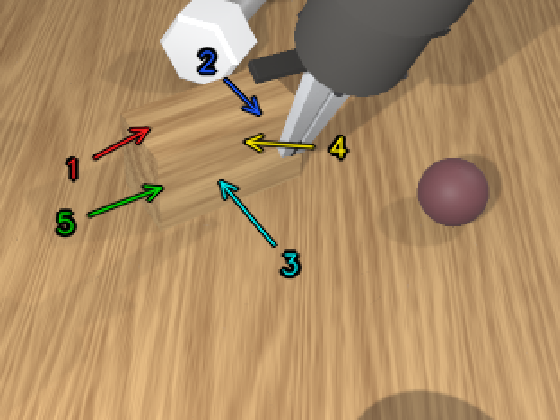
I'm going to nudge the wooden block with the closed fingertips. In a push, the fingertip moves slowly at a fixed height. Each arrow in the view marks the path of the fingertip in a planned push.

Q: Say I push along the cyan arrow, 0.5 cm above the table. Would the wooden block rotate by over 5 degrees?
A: No
